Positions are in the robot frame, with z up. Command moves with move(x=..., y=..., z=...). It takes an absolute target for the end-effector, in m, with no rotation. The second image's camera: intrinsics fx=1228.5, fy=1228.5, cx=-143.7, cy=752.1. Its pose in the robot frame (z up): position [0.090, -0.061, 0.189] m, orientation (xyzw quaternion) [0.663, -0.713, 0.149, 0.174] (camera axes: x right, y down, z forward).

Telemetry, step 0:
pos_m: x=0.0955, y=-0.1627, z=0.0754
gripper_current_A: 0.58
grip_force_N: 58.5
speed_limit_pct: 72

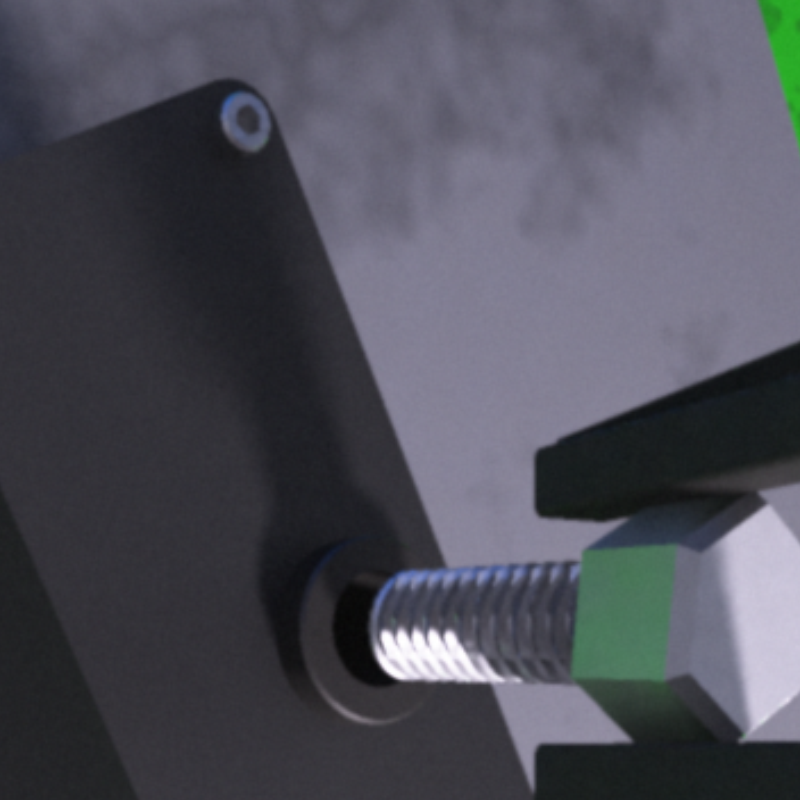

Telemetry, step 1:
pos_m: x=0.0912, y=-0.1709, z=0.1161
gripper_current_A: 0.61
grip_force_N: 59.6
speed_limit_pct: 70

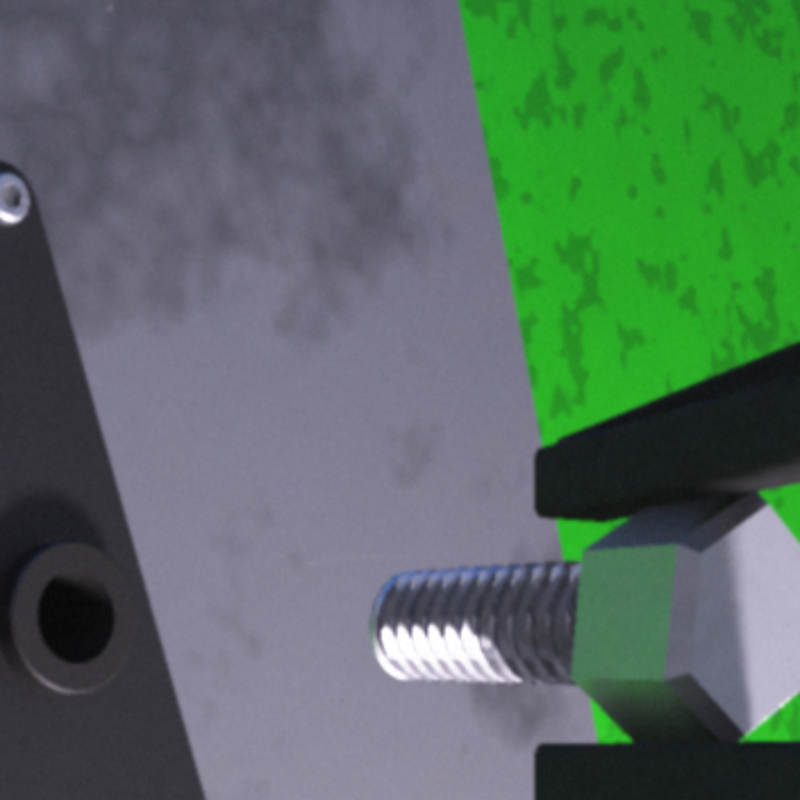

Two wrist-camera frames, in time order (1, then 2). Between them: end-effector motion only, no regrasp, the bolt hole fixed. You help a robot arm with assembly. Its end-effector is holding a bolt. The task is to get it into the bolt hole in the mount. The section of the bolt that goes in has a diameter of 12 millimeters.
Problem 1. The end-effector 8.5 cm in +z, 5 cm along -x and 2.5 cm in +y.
move(x=0.0412, y=-0.1459, z=0.2011)
